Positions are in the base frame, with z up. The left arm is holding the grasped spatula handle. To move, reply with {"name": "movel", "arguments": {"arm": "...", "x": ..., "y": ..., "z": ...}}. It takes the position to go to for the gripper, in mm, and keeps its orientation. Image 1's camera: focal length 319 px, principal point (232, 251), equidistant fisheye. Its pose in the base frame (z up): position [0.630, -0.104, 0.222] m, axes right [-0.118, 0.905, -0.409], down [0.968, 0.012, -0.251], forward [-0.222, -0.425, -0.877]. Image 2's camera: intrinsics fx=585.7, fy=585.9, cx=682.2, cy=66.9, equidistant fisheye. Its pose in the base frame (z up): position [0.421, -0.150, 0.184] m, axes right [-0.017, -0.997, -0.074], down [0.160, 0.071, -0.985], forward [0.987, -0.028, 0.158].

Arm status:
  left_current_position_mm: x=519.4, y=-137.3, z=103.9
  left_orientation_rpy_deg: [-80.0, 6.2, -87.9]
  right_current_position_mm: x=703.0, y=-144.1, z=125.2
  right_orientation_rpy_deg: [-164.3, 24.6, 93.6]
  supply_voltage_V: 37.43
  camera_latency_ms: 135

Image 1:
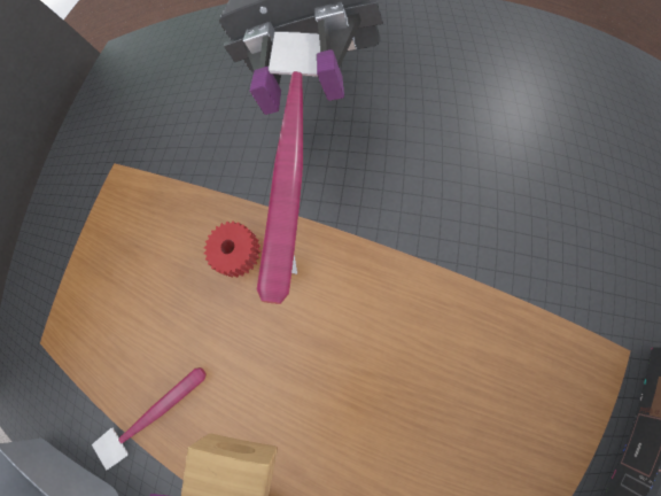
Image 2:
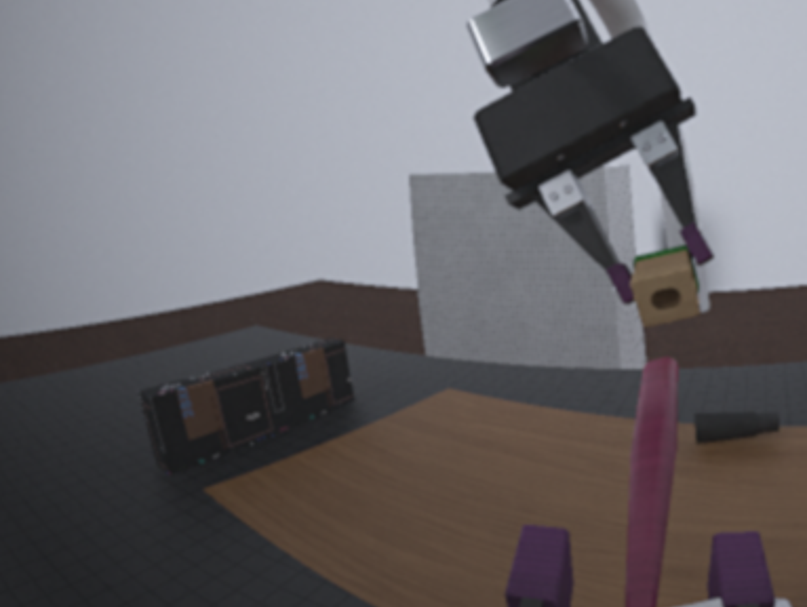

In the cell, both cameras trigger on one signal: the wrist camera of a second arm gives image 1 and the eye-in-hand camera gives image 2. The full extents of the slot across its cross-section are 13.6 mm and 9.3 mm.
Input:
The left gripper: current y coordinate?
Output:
-137.3
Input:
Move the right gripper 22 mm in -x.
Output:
{"name": "movel", "arguments": {"arm": "right", "x": 681.0, "y": -144.1, "z": 125.2}}
